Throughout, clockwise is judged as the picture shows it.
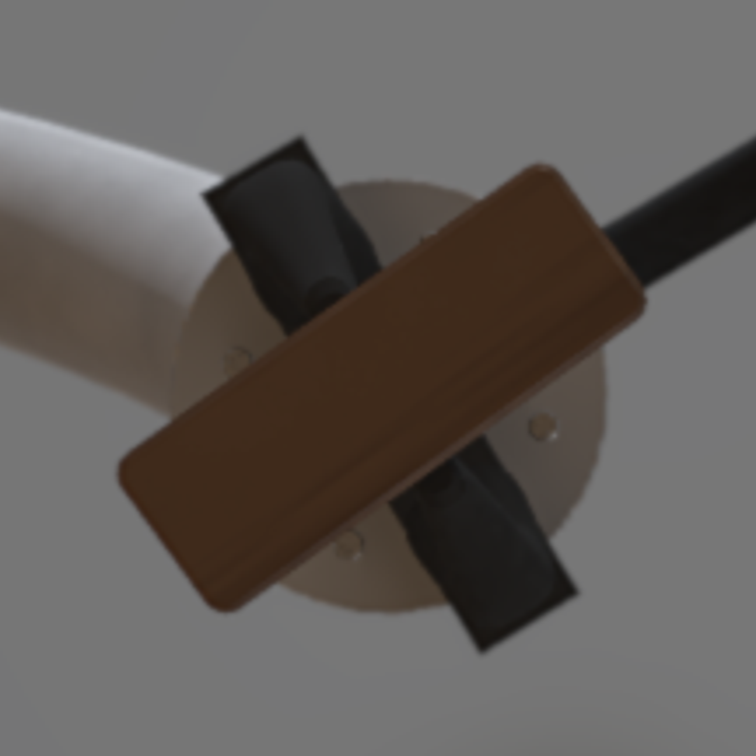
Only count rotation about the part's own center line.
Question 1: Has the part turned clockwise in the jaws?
no
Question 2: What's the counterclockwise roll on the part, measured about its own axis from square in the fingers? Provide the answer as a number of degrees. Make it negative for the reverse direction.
5
